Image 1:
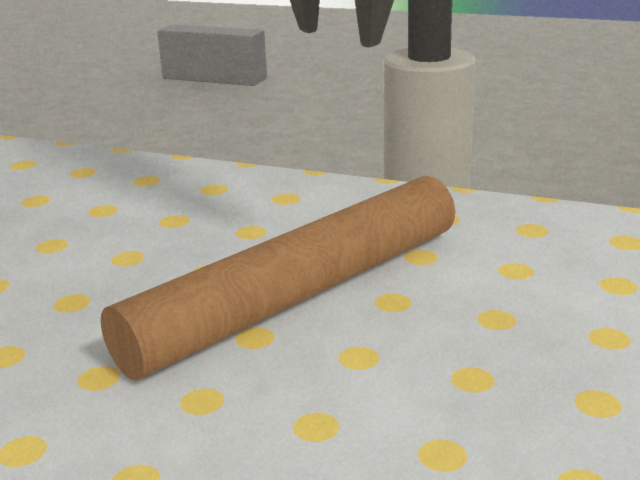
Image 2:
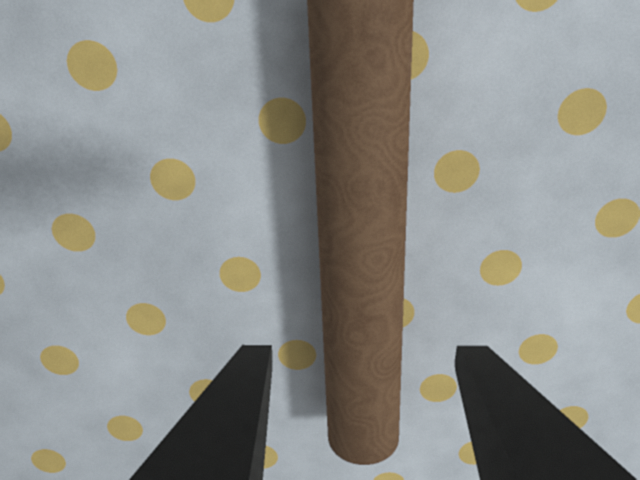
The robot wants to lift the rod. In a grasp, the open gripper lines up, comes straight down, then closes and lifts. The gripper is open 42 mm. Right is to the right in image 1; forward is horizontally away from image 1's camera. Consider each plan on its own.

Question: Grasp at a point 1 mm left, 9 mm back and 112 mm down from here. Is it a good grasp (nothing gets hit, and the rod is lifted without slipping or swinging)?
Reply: Yes

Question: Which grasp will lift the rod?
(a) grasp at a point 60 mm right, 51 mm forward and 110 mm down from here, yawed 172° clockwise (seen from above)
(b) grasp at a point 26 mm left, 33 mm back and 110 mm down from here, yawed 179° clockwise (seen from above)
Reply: (b)

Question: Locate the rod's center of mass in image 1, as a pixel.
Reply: (298, 264)
